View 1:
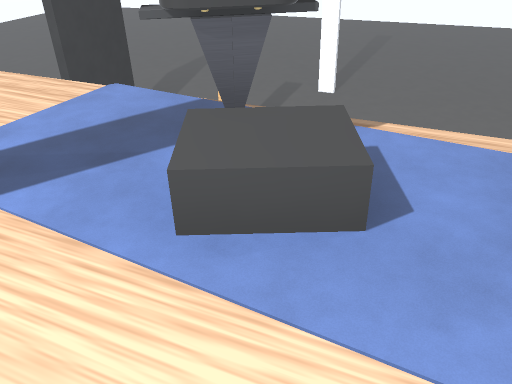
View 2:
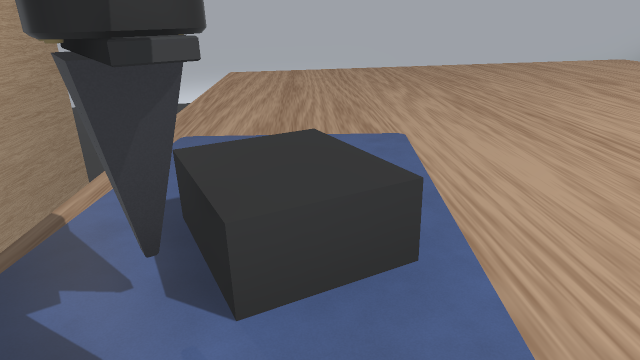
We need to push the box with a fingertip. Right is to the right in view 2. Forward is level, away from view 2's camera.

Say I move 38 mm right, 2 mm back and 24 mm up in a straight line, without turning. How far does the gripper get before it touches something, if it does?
About 30 mm
